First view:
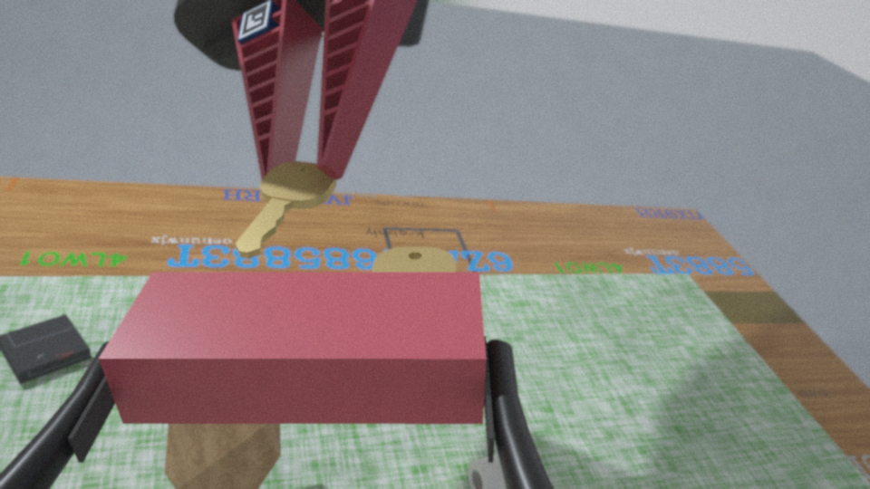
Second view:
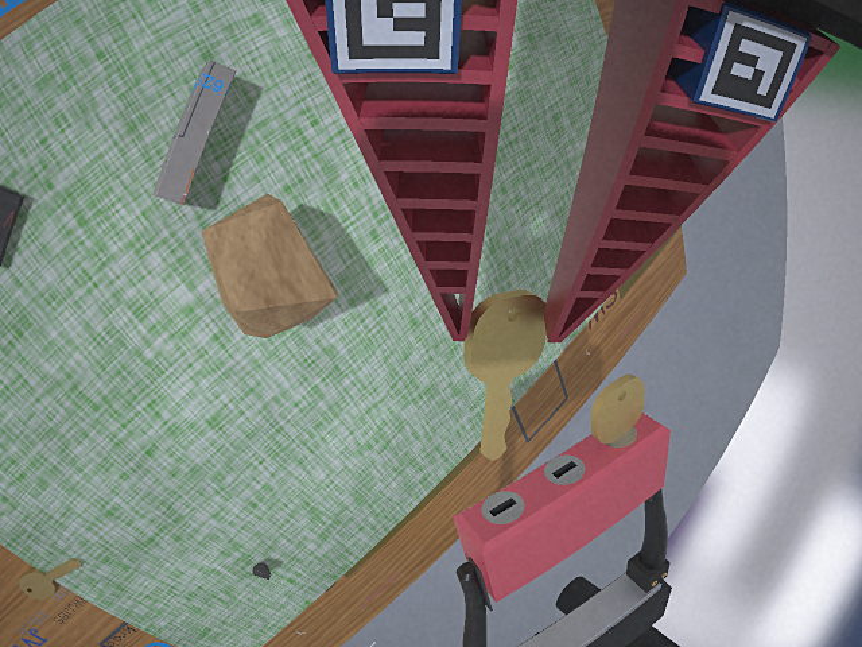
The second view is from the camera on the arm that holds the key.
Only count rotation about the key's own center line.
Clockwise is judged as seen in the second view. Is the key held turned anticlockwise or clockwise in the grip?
Anticlockwise
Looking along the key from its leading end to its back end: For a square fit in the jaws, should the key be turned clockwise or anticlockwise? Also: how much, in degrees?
Anticlockwise, 27 degrees
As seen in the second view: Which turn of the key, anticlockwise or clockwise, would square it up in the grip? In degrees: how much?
Clockwise, 27 degrees
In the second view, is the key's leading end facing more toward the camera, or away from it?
Away
